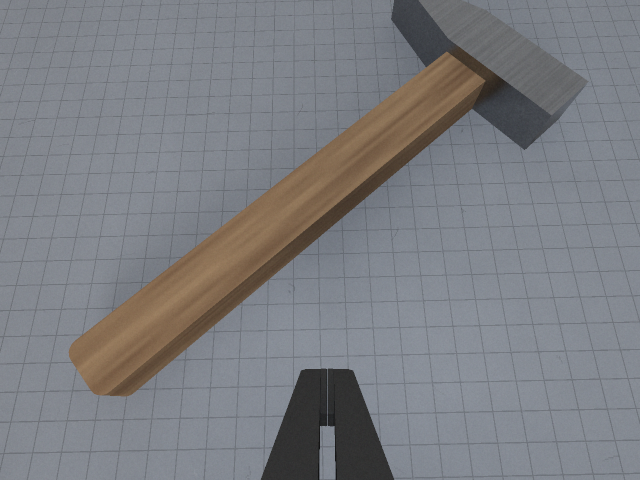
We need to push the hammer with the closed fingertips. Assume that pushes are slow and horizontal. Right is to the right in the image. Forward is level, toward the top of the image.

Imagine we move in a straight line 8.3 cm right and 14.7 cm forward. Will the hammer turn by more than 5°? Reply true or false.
true
